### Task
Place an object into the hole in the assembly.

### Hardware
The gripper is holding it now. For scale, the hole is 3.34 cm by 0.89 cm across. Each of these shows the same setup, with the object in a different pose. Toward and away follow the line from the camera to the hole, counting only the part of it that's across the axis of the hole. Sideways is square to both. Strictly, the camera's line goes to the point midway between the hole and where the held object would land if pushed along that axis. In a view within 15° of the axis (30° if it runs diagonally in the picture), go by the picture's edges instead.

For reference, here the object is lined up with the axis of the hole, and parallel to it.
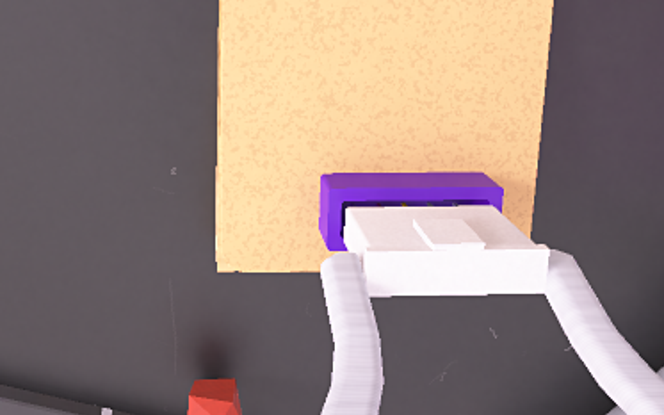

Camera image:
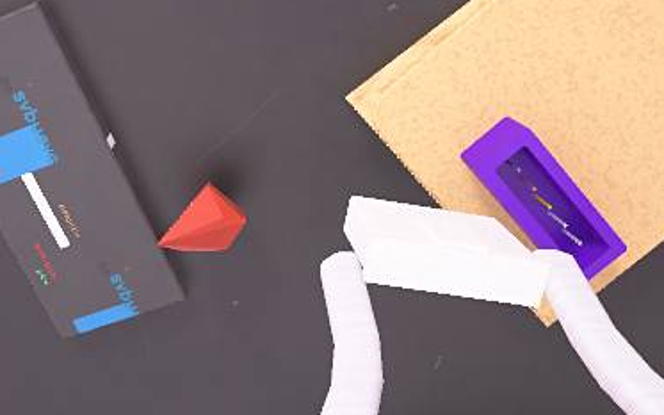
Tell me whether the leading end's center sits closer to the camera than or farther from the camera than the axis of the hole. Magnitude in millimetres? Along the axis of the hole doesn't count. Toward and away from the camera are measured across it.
21 mm closer
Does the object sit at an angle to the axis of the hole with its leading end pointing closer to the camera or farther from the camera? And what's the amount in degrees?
0°
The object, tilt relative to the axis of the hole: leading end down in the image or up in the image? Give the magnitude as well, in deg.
0°
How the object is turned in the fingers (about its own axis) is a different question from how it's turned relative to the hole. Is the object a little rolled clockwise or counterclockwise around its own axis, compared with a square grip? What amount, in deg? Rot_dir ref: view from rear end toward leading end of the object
10° clockwise
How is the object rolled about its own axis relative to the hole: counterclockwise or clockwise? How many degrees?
38° counterclockwise
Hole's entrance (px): [553, 210]
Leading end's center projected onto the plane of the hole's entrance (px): [416, 219]
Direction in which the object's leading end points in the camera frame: [-0.05, -0.19, 0.98]
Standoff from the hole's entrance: 2 mm

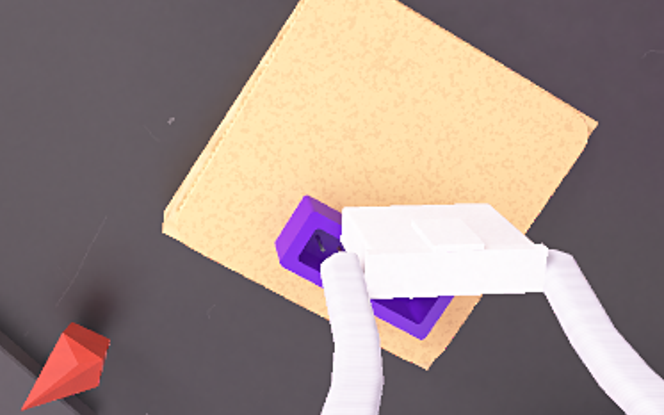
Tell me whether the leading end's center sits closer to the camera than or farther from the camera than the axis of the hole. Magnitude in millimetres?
7 mm closer
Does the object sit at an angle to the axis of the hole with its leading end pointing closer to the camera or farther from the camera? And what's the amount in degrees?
2° closer
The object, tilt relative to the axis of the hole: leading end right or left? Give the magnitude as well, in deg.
1° left
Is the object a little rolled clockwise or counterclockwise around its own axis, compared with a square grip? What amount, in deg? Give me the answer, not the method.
0°
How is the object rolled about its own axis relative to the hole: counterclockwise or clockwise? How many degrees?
30° counterclockwise
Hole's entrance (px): [369, 277]
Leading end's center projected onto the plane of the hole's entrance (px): [412, 219]
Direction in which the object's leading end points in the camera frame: [-0.09, -0.21, 0.97]
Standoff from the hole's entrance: 2 mm

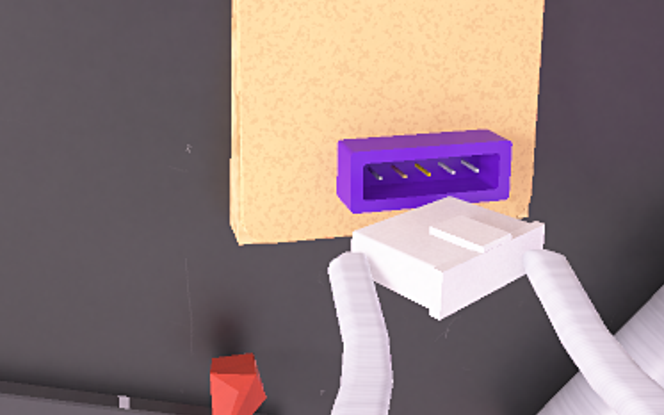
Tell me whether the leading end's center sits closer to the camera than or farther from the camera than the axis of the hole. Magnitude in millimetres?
4 mm closer
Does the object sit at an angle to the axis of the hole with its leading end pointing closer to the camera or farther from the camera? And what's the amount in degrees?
21° closer
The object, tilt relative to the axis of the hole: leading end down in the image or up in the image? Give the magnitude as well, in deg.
19° down
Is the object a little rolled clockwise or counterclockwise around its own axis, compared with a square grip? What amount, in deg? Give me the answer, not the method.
0°
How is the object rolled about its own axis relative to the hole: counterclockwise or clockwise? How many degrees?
2° clockwise
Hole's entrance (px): [432, 176]
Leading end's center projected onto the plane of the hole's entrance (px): [383, 210]
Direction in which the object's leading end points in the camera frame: [-0.60, -0.14, 0.78]
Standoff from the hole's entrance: 11 mm

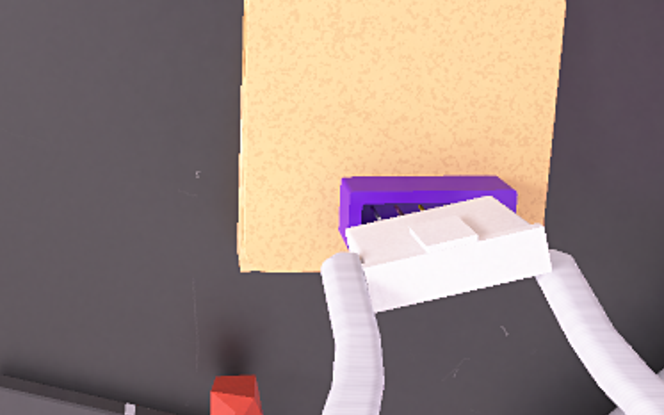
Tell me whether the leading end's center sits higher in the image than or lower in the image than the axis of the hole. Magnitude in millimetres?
2 mm higher
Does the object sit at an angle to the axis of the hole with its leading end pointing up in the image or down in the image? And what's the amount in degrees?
5° down
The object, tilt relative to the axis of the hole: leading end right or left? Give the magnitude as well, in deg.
1° right
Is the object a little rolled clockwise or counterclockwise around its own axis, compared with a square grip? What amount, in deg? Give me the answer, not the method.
13° counterclockwise
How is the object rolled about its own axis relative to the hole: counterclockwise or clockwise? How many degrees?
13° counterclockwise
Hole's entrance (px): [432, 221]
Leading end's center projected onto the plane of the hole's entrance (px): [409, 214]
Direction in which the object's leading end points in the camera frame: [-0.03, -0.11, 0.99]
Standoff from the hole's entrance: 8 mm

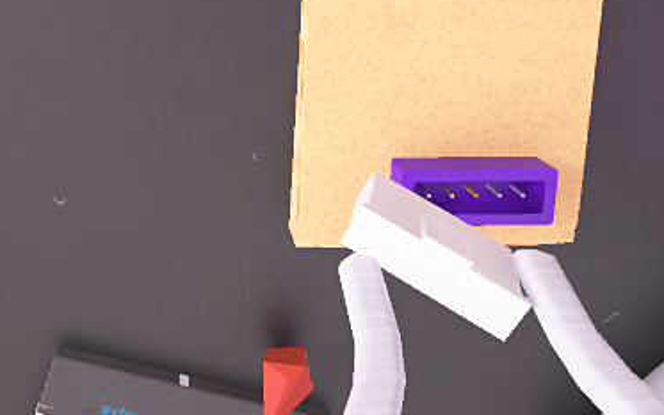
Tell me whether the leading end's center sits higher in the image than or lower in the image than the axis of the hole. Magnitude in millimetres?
2 mm higher
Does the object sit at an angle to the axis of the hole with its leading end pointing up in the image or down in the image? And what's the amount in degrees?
1° up
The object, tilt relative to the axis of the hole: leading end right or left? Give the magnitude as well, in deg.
19° right
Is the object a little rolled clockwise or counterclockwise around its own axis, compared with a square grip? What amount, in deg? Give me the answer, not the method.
26° clockwise
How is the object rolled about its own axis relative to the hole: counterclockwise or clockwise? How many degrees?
26° clockwise
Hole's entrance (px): [478, 197]
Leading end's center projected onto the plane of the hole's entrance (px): [403, 189]
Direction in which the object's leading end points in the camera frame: [0.28, -0.21, 0.94]
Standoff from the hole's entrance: 20 mm

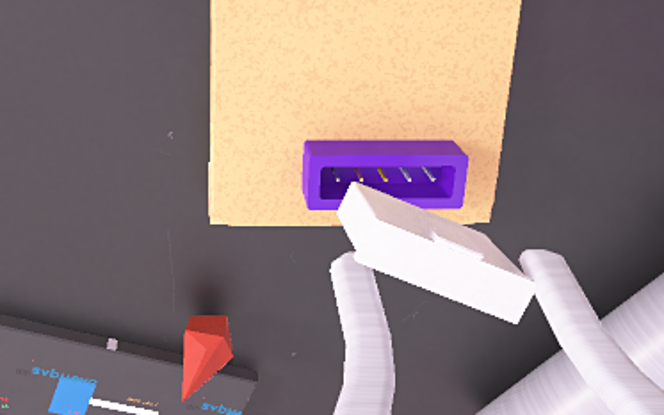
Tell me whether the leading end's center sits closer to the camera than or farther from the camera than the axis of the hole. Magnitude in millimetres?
0 mm
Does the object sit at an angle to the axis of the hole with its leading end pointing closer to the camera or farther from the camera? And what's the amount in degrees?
5° farther
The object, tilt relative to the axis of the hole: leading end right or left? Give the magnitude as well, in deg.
4° left
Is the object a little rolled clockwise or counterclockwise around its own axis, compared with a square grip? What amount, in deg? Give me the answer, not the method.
23° clockwise
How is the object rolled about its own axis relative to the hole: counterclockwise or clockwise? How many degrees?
23° clockwise
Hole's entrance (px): [387, 182]
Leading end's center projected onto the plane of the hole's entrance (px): [387, 183]
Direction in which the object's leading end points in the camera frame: [-0.05, -0.19, 0.98]
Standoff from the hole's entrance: 20 mm

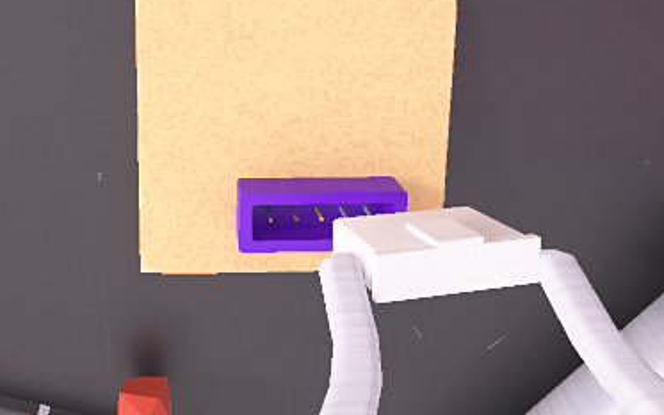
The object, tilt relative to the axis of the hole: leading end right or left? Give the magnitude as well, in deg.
13° left
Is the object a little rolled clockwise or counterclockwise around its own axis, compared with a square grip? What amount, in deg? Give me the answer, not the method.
1° counterclockwise
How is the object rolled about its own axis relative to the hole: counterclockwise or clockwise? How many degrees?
0°
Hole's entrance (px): [323, 222]
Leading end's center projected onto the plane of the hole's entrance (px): [389, 212]
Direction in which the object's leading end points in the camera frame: [-0.25, -0.10, 0.96]
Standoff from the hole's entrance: 10 mm
